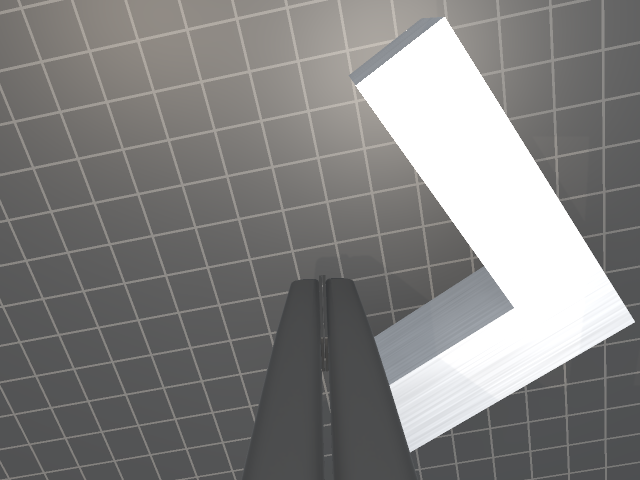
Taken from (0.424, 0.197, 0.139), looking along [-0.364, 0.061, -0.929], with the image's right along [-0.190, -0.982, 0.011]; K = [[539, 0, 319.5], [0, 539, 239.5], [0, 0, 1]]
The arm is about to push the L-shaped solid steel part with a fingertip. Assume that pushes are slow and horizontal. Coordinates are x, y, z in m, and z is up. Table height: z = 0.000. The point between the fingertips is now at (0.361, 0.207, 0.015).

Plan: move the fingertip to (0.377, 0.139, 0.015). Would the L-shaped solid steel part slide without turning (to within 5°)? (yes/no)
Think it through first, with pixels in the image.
The push goes from (322, 292) to (593, 183).
In the image, it goes mostly right.
The center of mass is at (469, 264). Projected to the push's height, it's at (472, 269).
The push's line passes above the center of mass.
Pushing right, above the center of mass, turns it clockwise.
Answer: no
